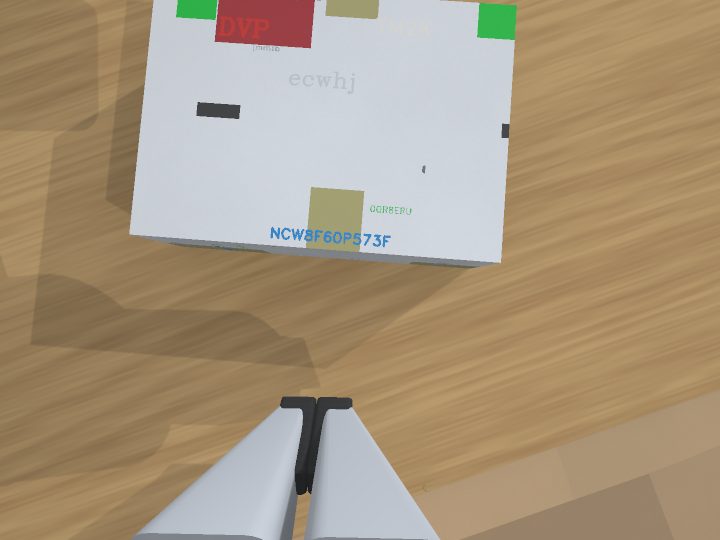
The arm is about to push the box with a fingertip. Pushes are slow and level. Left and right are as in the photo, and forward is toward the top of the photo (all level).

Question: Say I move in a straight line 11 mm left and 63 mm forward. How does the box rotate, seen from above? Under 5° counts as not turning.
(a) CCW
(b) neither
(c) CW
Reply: c

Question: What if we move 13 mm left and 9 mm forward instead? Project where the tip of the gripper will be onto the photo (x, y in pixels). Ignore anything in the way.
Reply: [269, 375]

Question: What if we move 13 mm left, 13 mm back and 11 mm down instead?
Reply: [279, 440]
